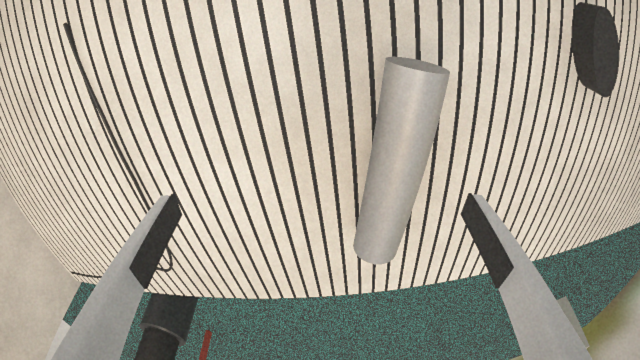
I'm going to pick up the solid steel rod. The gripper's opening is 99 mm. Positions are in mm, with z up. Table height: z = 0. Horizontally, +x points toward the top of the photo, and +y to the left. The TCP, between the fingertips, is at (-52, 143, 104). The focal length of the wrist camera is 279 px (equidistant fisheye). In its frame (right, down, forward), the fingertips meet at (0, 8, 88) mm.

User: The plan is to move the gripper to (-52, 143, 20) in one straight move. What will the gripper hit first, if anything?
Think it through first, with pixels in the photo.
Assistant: Path of the gripper's tip: (321, 206) to (321, 109)
Height above the table: 104 mm to 20 mm
After 68 mm, a finger hits the solid steel rod at (416, 129).
Answer: The solid steel rod
